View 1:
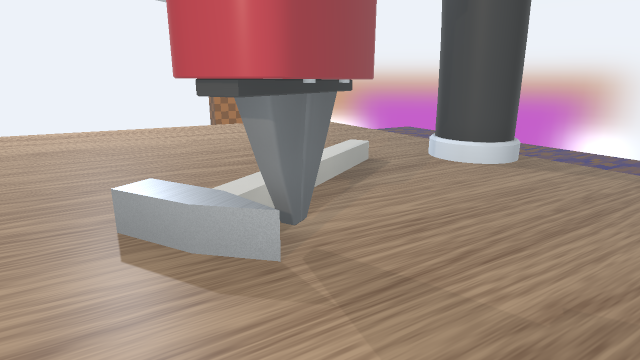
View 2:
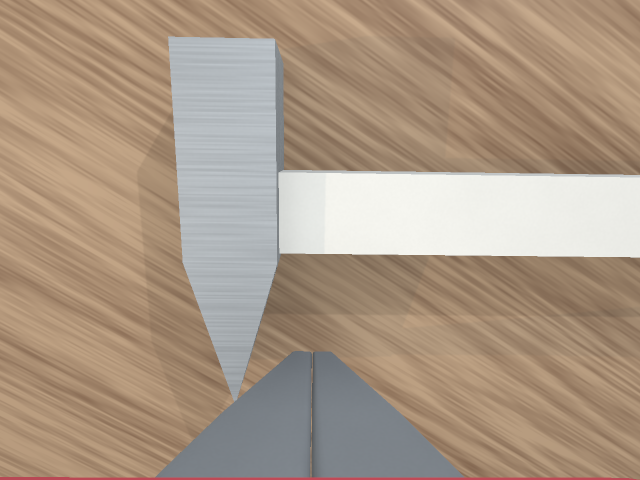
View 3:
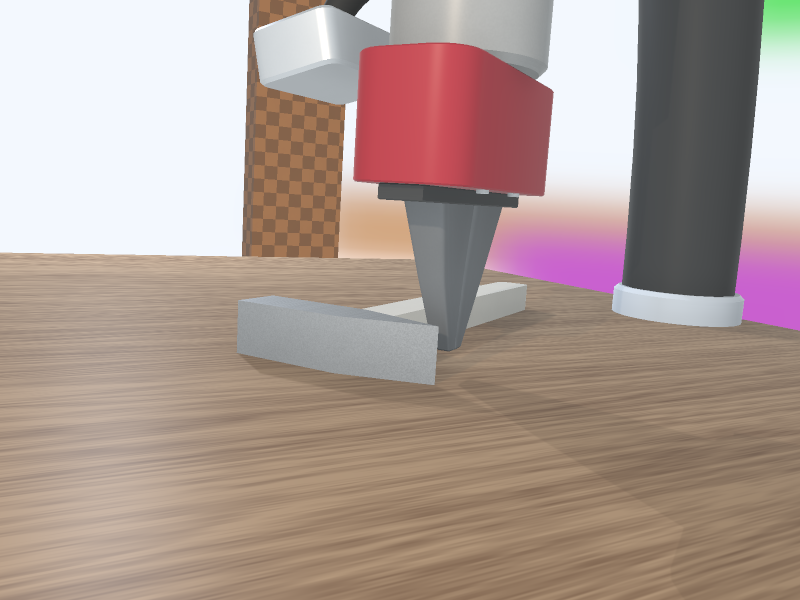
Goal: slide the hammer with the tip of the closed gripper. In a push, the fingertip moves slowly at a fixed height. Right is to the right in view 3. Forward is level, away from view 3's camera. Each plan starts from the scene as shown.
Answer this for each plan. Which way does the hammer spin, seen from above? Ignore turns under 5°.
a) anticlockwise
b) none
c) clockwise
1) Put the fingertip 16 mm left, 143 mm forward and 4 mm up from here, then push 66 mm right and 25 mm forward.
c
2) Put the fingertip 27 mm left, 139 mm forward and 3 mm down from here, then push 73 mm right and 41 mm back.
c
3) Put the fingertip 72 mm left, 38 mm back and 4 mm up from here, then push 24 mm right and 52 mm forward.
b
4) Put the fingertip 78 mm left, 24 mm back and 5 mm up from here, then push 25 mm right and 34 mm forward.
b
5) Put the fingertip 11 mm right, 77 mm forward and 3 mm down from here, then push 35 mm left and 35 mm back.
a
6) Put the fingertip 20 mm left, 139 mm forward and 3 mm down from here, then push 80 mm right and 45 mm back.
c
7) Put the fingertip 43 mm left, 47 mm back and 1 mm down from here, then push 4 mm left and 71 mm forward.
b
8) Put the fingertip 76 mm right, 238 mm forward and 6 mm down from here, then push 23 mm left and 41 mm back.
b
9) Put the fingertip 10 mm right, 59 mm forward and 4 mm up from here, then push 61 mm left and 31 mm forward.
a
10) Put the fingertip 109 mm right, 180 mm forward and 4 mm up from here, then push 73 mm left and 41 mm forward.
a
